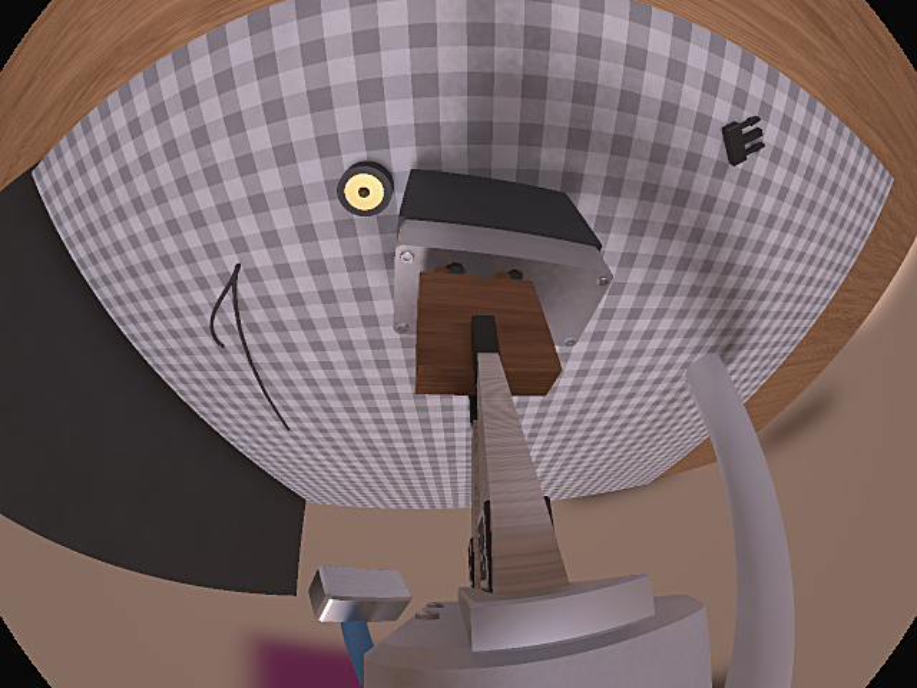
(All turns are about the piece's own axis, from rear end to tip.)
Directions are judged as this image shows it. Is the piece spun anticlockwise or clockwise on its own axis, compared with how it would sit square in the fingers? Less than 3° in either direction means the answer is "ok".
clockwise
